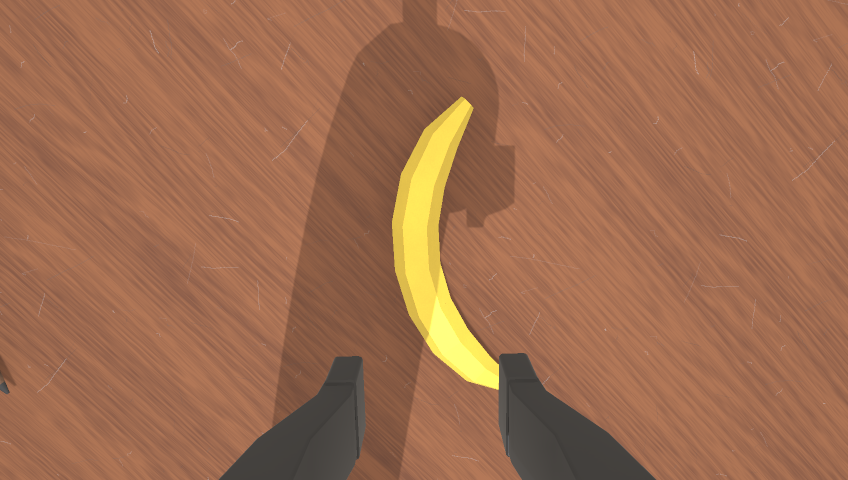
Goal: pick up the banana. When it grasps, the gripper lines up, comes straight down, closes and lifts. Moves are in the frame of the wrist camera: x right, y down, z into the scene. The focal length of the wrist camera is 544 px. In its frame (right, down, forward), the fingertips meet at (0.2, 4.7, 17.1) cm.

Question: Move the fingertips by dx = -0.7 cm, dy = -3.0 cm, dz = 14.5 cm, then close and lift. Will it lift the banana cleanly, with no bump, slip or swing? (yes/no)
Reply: no

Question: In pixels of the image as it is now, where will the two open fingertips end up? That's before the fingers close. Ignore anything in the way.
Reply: (379, 270) and (451, 269)

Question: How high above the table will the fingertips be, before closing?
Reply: 2.4 cm

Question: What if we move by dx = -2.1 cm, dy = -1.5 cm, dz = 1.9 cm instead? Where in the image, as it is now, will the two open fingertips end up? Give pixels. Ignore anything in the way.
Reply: (309, 335) and (430, 332)

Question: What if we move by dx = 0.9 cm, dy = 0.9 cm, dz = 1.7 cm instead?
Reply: (394, 406) and (516, 403)

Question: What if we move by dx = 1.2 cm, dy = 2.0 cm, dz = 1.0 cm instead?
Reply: (405, 445) and (531, 443)

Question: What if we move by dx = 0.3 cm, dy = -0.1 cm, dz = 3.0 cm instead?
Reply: (380, 367) and (494, 365)
